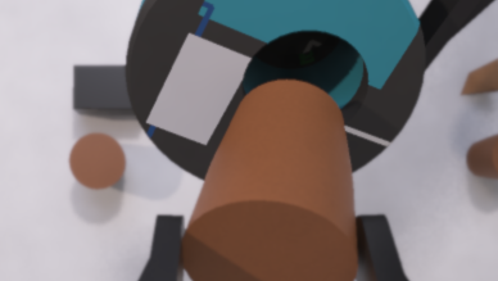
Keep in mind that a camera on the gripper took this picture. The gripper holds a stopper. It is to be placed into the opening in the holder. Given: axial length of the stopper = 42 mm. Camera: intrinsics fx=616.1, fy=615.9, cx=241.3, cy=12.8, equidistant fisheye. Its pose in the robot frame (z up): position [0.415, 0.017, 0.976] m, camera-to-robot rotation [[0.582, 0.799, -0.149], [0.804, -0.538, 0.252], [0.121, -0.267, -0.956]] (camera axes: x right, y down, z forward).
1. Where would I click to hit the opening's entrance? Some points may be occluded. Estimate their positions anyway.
x=305, y=87
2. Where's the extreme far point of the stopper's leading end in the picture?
x=296, y=168
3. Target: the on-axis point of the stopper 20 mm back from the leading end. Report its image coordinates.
x=280, y=184
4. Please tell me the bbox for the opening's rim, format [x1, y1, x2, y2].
[241, 30, 368, 138]
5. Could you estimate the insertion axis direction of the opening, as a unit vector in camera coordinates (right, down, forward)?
[-0.01, -0.43, 0.91]
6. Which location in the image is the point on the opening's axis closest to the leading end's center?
x=308, y=103
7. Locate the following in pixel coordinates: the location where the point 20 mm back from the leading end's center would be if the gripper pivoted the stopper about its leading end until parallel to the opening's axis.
x=297, y=184
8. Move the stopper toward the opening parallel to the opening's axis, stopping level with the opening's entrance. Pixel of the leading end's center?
x=287, y=109
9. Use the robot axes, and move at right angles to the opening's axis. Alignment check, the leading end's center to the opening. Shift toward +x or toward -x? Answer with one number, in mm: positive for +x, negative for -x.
-2
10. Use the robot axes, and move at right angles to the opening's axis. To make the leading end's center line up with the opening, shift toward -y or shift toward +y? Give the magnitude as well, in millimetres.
6 mm +y
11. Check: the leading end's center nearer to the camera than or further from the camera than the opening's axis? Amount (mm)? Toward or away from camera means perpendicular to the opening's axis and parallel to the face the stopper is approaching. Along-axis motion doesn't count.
5 mm further
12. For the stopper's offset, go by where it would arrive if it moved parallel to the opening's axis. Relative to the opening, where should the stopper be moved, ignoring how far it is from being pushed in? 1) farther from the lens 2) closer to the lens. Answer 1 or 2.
2
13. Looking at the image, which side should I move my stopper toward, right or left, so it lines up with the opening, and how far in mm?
Right, 5 mm
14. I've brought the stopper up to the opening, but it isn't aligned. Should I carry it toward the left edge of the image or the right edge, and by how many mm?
The right edge, 5 mm
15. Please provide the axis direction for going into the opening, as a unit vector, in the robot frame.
[-0.48, 0.45, -0.75]
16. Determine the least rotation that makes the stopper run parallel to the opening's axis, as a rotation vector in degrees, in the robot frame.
[-6, 4, 6]
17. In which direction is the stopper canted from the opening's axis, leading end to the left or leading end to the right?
right
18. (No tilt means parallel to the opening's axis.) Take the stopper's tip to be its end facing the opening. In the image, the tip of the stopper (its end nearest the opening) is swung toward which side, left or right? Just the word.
right
